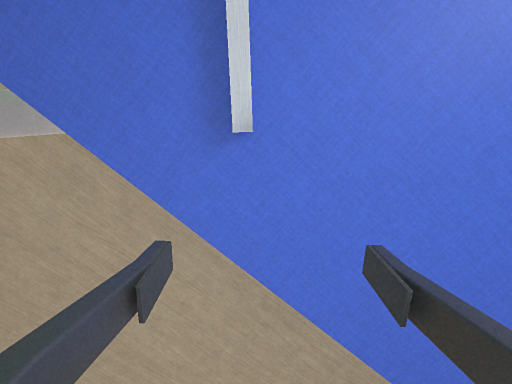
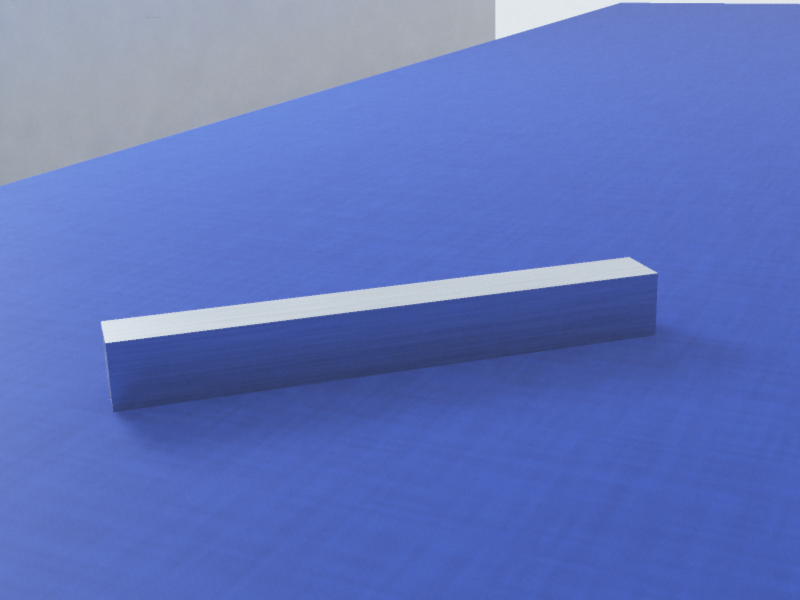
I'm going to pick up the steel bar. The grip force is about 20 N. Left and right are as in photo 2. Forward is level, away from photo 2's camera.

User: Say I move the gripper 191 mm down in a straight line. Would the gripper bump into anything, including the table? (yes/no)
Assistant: yes
